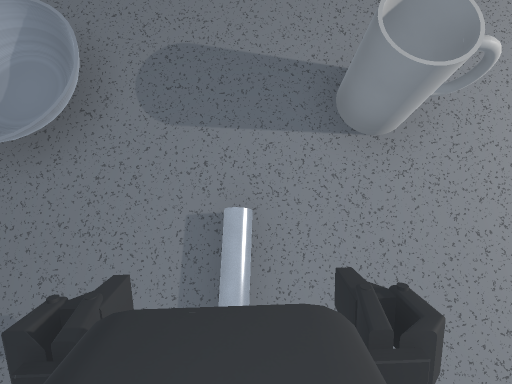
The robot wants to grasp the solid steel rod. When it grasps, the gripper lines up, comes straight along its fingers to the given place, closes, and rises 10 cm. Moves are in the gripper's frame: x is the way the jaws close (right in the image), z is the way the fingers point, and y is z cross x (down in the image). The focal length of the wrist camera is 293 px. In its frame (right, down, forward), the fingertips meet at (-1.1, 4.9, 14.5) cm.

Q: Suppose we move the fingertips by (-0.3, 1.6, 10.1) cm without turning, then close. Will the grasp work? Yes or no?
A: Yes

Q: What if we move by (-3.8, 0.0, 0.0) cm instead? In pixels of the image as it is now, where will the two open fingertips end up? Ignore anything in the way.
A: (53, 296) and (257, 289)

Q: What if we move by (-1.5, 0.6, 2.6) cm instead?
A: (125, 280) and (297, 274)
